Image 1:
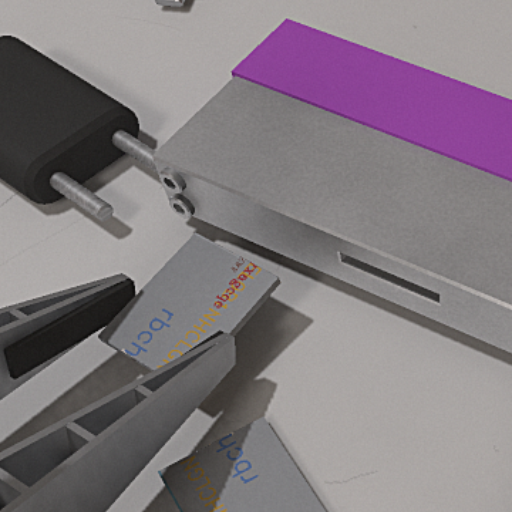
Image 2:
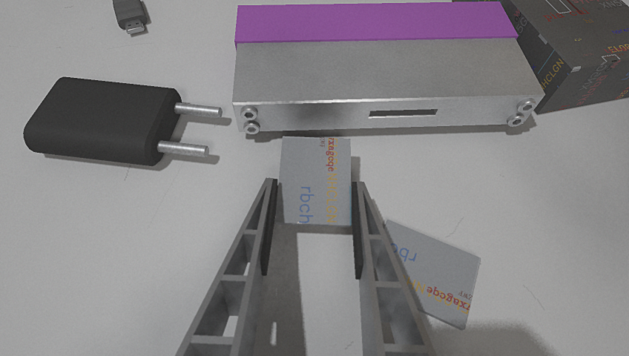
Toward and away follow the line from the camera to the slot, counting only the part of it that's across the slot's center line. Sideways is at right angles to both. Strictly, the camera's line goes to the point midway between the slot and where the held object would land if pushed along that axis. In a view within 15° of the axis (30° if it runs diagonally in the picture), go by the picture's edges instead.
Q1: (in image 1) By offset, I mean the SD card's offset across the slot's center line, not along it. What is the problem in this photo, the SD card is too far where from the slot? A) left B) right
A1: A
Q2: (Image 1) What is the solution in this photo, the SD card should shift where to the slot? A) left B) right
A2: B
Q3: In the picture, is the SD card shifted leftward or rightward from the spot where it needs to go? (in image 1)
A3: It's shifted leftward.
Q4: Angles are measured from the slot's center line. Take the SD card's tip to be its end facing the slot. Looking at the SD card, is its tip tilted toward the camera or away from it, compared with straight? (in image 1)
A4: toward
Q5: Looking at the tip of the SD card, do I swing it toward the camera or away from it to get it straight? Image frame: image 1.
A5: Away
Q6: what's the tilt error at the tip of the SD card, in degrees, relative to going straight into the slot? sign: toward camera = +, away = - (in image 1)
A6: +8.0°
